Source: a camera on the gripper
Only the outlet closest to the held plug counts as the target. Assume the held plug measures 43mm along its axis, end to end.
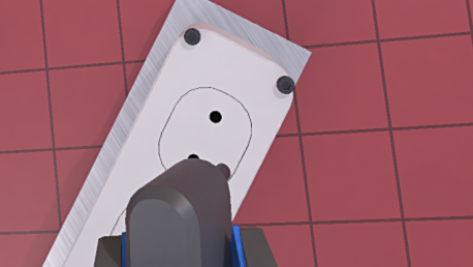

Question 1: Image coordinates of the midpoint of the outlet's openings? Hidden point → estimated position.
(204, 138)
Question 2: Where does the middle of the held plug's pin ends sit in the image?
(225, 210)
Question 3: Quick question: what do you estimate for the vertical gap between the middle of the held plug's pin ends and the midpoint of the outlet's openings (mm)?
63 mm
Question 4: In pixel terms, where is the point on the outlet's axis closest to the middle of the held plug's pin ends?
(202, 211)
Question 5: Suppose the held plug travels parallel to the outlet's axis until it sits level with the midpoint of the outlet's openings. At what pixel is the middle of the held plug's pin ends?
(219, 137)
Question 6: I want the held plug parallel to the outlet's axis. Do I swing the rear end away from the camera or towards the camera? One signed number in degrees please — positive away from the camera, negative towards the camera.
4.2
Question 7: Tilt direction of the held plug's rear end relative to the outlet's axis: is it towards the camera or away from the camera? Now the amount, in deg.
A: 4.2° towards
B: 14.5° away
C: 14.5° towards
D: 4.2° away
A
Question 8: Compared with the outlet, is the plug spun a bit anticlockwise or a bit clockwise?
anticlockwise
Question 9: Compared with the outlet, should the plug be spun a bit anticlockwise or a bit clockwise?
clockwise
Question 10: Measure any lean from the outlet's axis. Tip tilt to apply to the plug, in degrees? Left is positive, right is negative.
+17.4°
